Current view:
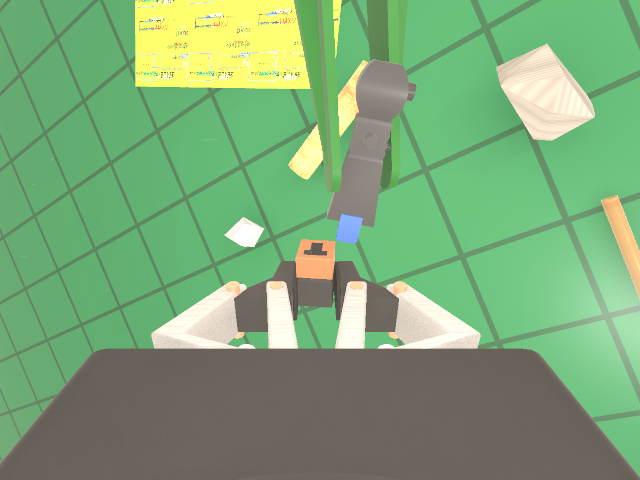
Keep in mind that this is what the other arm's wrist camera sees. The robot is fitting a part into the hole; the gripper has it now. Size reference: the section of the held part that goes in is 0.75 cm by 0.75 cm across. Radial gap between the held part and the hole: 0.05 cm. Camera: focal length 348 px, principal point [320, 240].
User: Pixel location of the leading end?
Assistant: [345, 238]
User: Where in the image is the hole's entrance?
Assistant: [316, 248]
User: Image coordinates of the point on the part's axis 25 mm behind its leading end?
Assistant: [361, 172]
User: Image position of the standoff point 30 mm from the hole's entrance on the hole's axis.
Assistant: [315, 171]
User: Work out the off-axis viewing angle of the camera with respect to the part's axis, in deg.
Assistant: 62
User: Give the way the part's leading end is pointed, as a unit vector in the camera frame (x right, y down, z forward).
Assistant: [-0.17, 0.86, 0.49]
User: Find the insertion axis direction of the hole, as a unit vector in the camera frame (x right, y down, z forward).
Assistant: [0.01, 0.86, 0.51]
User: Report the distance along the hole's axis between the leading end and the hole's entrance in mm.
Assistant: 5.0 mm
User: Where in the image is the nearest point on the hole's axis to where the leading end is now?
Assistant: [316, 237]
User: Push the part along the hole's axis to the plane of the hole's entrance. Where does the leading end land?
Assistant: [345, 249]
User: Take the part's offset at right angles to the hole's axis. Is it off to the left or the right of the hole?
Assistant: right
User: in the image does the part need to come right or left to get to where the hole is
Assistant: left
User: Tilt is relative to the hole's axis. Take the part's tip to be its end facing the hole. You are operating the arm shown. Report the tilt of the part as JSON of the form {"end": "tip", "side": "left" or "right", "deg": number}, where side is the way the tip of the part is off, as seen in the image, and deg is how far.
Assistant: {"end": "tip", "side": "left", "deg": 10}
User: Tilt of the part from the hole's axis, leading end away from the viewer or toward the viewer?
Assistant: Toward
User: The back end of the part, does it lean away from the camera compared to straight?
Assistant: Yes
